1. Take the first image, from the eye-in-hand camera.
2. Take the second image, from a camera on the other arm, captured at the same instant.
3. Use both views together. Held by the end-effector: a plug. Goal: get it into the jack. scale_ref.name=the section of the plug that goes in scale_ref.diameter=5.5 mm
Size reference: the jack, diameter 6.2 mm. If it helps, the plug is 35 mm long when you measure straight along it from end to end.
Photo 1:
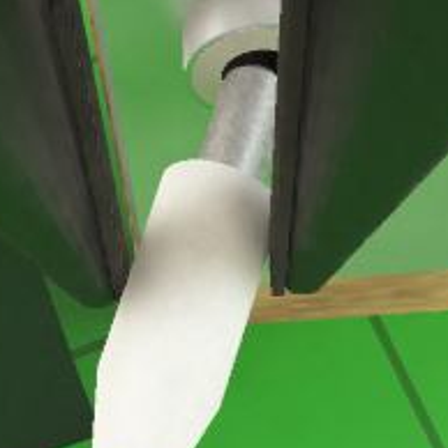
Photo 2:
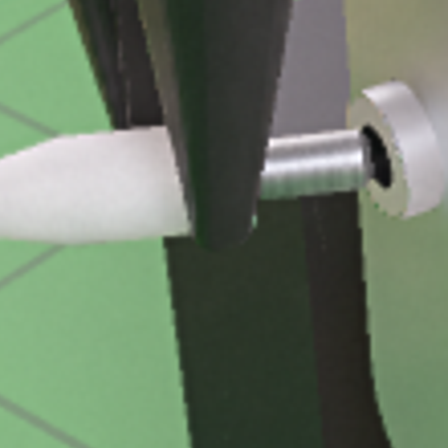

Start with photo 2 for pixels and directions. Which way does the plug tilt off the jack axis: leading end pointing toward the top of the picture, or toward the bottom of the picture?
Down

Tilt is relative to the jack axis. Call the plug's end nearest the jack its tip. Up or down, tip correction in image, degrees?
Up 12°

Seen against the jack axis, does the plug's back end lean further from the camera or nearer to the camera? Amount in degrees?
16° further

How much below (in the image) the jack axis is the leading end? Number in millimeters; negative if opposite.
-0.1
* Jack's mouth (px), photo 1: (258, 73)
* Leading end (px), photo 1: (259, 80)
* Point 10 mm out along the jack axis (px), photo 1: (266, 183)
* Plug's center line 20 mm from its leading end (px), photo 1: (188, 296)
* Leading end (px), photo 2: (369, 158)
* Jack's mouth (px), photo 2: (377, 156)
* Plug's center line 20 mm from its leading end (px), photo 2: (152, 182)
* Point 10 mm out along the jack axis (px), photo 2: (279, 190)
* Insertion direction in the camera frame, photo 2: [0.89, -0.34, 0.31]
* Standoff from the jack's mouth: 0.8 mm
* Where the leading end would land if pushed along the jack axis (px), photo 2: (377, 155)
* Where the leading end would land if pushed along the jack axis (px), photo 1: (259, 72)
